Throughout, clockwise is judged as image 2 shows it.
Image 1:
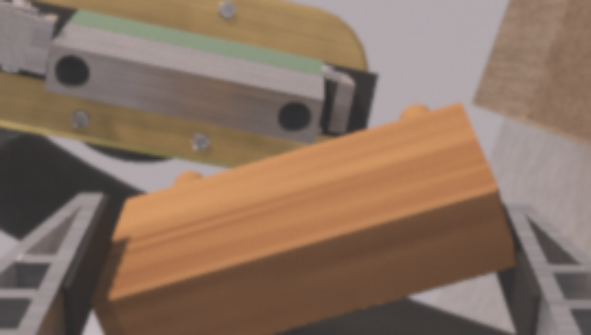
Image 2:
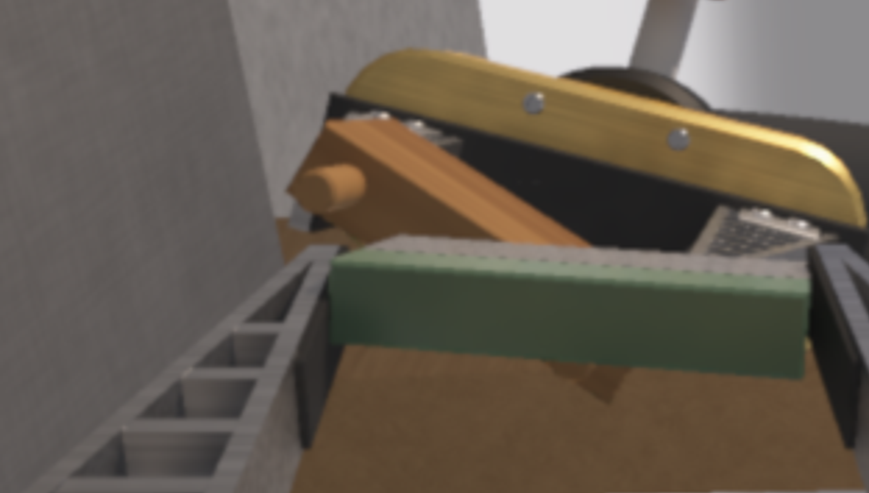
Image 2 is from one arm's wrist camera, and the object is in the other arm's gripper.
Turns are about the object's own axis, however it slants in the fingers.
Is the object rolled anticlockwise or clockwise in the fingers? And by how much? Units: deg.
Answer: Clockwise, 18 degrees
